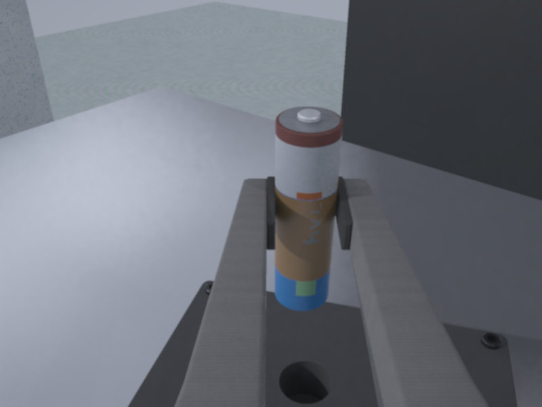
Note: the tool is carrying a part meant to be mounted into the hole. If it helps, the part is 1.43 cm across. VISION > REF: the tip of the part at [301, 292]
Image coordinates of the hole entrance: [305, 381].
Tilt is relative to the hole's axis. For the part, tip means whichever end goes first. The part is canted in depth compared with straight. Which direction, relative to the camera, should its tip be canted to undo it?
Toward the camera

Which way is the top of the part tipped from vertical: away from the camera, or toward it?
toward

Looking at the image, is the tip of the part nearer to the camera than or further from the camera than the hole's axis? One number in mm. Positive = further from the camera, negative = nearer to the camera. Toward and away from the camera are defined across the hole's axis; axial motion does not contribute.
1.1

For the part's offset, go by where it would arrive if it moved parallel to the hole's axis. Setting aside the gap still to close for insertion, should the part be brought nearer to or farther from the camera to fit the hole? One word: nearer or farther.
nearer
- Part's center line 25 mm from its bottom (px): [304, 215]
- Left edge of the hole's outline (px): [279, 379]
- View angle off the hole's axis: 40 deg
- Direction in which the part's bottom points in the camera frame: [0.00, 0.83, 0.56]
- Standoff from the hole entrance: 33.4 mm
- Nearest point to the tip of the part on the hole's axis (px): [309, 295]
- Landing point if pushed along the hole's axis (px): [298, 378]
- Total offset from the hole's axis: 2.4 mm
